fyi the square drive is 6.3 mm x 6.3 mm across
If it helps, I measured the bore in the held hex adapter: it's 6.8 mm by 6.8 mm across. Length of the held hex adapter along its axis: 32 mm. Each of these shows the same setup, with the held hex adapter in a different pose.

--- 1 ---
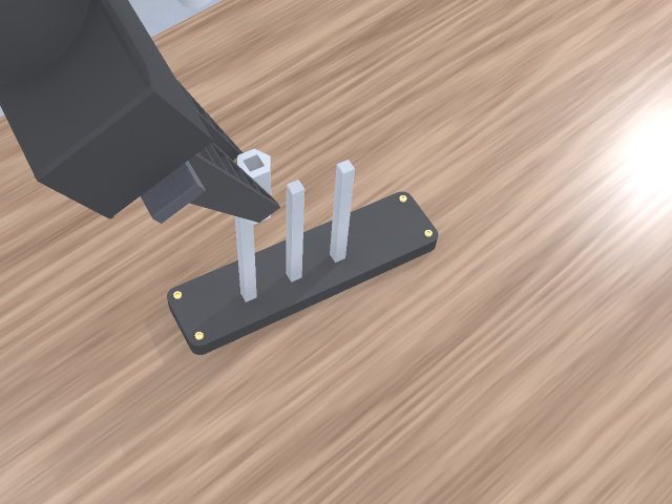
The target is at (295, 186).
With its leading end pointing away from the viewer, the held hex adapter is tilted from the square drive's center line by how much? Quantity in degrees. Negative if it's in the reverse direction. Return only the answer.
0
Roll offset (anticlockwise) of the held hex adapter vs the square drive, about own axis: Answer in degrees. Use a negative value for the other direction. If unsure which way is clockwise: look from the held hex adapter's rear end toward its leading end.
1
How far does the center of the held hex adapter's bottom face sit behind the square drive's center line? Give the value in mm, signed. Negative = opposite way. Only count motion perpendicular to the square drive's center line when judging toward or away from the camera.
-15
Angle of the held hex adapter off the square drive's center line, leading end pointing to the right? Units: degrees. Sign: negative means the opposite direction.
0
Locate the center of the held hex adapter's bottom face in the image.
(255, 210)
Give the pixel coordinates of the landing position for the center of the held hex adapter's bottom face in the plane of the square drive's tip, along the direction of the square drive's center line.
(255, 213)

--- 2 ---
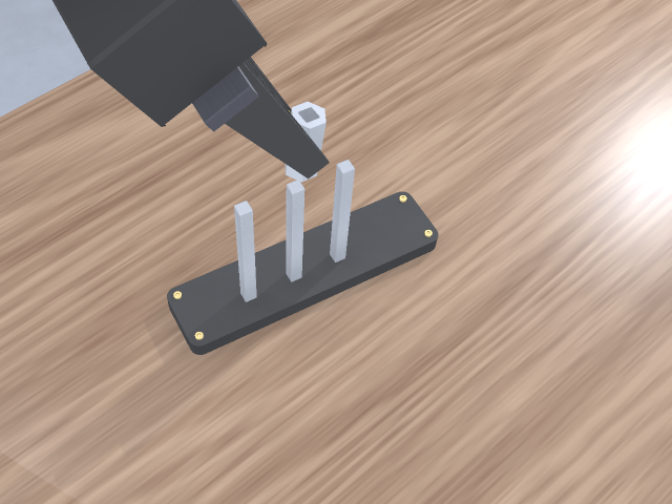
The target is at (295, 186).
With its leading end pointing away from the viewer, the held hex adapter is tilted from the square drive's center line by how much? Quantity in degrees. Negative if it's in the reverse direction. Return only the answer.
-3
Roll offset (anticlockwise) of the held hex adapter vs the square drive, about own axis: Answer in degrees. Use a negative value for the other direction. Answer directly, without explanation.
5
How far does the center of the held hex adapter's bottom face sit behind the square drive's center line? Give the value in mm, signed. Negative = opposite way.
-4
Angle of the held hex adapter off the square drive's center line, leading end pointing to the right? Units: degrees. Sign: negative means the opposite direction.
-5
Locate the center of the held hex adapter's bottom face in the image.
(300, 169)
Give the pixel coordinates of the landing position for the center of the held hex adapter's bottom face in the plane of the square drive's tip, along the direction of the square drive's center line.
(300, 193)

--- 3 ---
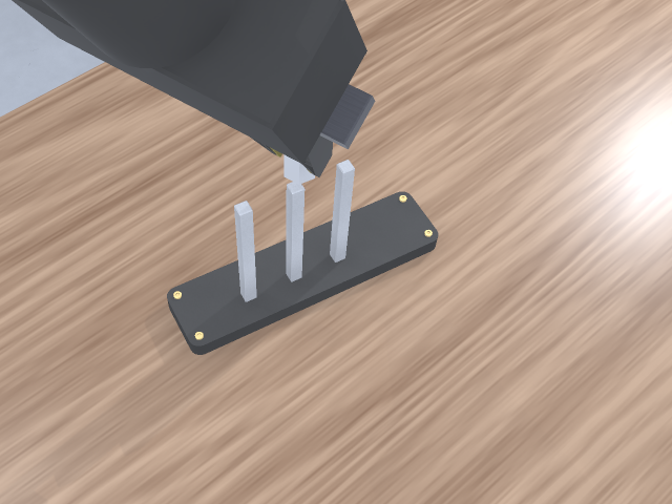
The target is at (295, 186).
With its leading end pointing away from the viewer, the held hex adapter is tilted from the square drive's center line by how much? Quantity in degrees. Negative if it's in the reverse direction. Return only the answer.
0
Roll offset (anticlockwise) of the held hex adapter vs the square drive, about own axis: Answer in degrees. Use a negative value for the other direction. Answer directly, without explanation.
-1
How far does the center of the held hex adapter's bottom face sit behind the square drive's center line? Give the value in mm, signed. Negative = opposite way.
1
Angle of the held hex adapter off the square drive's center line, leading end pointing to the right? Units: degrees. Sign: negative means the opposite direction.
0
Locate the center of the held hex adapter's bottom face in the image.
(299, 171)
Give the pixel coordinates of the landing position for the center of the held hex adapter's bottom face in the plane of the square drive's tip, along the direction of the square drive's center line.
(299, 185)

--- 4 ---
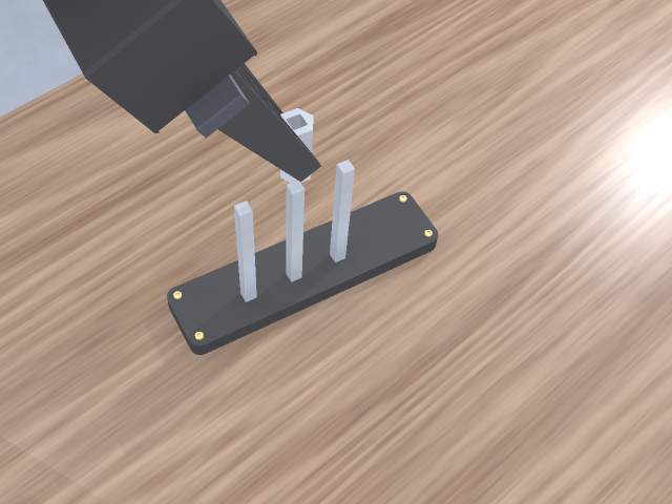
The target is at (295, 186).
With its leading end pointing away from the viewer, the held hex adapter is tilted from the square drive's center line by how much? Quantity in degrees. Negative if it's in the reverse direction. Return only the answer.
0
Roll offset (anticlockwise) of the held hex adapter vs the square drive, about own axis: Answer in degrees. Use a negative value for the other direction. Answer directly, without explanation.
0
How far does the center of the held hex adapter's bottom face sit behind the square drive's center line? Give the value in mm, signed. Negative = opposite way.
0
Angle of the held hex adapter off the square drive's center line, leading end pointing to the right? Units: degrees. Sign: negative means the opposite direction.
0
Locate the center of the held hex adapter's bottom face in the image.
(295, 171)
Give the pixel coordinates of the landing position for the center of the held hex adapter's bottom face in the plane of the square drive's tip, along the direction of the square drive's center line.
(295, 186)

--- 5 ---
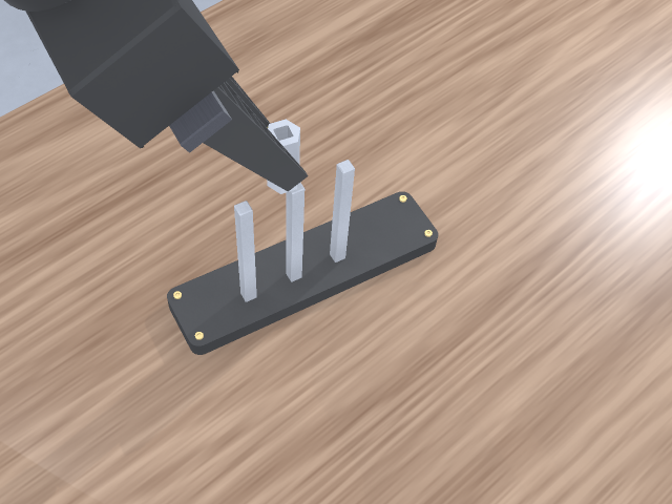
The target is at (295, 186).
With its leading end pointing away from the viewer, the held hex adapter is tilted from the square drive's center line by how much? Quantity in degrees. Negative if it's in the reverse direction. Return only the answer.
0
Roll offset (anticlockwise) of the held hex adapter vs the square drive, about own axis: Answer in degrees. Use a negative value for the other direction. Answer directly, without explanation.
-6
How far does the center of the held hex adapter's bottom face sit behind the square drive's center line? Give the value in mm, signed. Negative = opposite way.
1
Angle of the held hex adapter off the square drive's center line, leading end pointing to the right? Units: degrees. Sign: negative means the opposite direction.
0
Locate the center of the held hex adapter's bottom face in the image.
(283, 181)
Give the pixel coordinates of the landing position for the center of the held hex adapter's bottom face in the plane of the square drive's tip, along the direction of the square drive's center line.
(283, 183)
